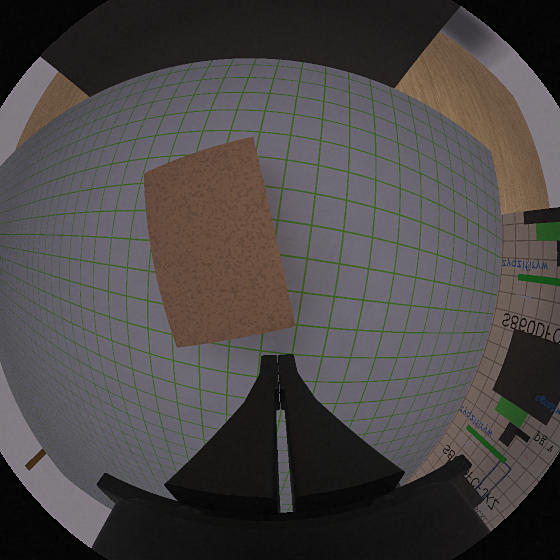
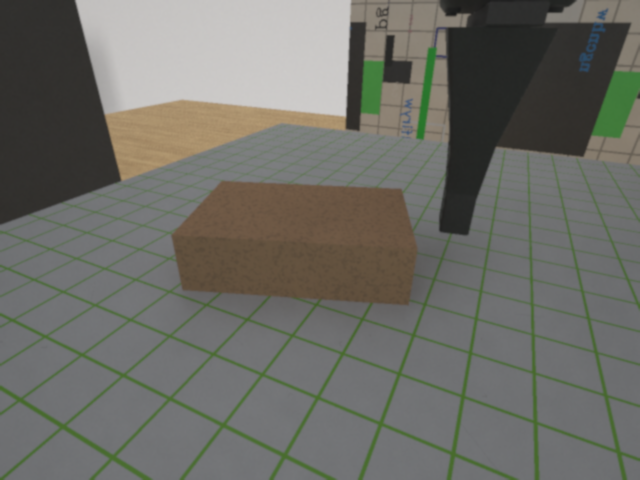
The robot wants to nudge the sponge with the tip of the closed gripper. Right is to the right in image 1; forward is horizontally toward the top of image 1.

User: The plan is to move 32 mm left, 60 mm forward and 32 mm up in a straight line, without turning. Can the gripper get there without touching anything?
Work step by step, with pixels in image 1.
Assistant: Path of the gripper's tip: [278, 364] to [193, 259]
Height above the table: 14 mm to 45 mm
After 21 mm, a finger hits the sponge at [241, 336].
Answer: No.
